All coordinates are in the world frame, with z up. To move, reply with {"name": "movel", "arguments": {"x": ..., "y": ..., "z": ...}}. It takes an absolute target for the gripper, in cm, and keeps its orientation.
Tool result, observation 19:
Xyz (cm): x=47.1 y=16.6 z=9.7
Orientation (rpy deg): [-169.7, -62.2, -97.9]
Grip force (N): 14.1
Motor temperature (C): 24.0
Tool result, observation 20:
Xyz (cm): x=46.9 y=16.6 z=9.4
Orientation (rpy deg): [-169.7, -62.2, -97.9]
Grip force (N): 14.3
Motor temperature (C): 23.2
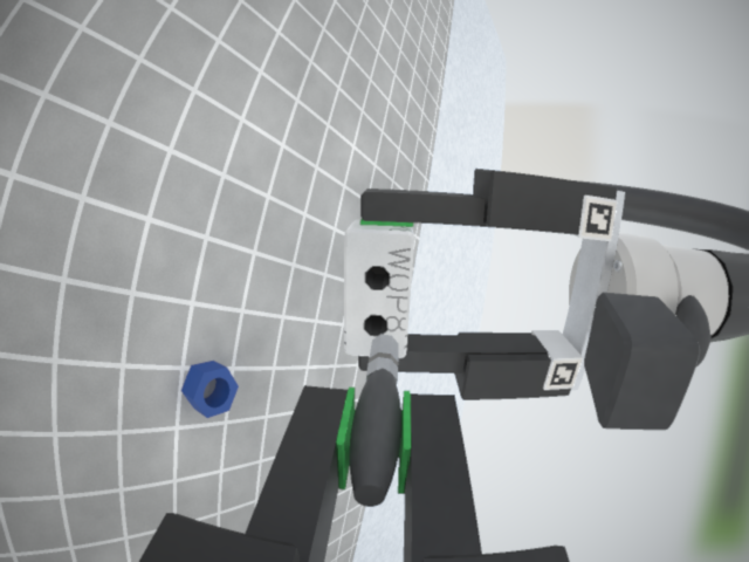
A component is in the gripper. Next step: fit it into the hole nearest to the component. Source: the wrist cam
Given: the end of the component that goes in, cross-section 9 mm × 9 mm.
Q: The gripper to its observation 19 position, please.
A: {"name": "movel", "arguments": {"x": 47.1, "y": 16.6, "z": 9.7}}
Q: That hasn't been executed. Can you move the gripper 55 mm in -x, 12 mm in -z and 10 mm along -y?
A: {"name": "movel", "arguments": {"x": 41.4, "y": 15.6, "z": 8.2}}
